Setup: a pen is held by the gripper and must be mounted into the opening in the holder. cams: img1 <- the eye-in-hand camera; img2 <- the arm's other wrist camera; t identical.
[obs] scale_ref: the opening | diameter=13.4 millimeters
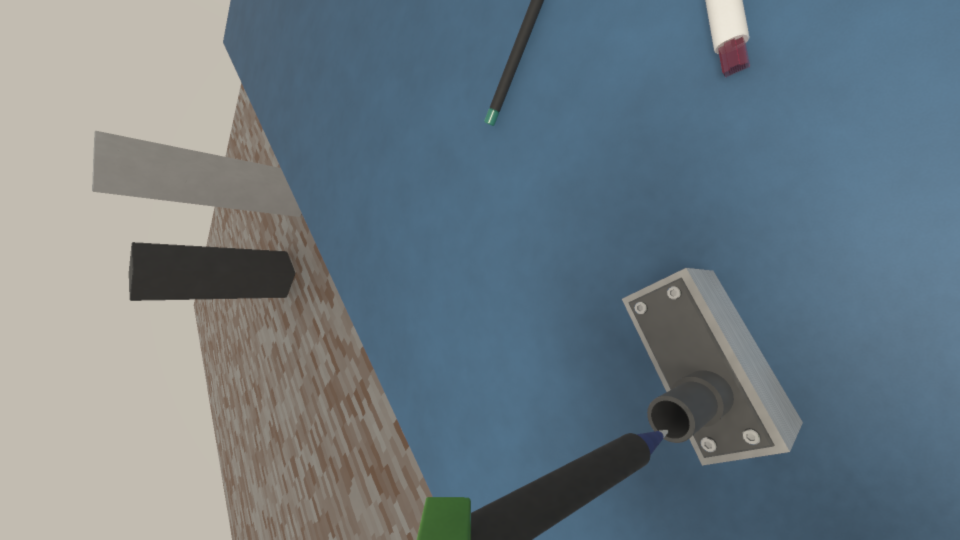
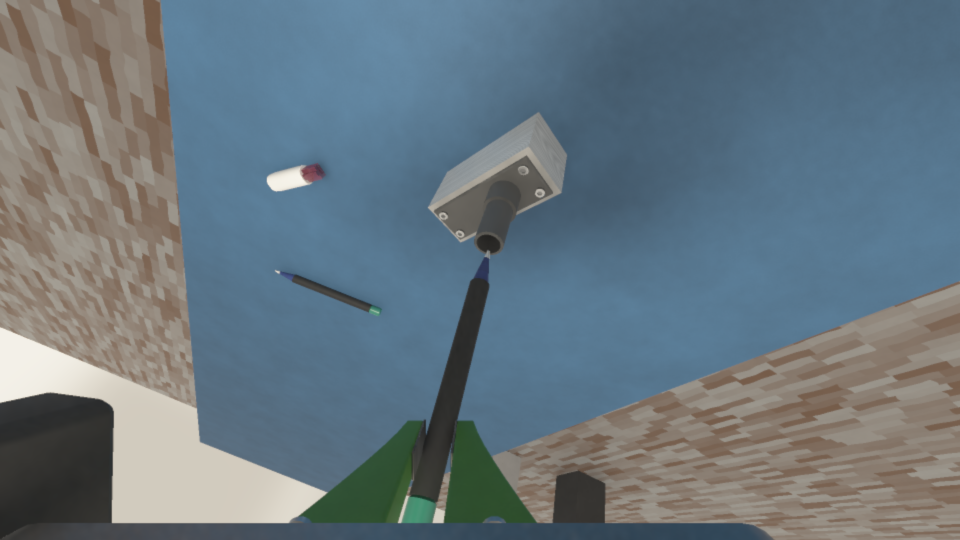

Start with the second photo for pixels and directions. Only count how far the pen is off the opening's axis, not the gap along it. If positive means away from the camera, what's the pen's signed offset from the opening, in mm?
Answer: -2.1 mm
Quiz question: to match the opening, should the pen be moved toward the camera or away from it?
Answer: Away from it
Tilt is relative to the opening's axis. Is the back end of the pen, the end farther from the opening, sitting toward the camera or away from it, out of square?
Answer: Away from it
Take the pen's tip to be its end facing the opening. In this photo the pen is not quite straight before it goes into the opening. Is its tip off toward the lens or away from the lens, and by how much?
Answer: Toward the lens, 4°
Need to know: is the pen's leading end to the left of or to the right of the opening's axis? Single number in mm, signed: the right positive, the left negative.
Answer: 1.2
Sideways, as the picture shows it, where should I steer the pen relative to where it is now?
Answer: Further left
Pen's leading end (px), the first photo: (666, 431)
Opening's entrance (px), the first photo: (669, 419)
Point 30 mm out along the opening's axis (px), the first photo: (635, 443)
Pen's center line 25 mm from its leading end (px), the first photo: (631, 451)
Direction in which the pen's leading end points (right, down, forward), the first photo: [0.76, 0.02, 0.65]
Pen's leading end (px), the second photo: (488, 251)
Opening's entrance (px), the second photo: (488, 244)
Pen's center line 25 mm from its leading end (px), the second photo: (478, 288)
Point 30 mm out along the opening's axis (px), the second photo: (475, 283)
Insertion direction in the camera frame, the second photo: [0.23, -0.69, 0.68]
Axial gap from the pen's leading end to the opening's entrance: 7.4 mm
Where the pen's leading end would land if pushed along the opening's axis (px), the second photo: (491, 242)
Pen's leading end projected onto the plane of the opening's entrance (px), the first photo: (674, 425)
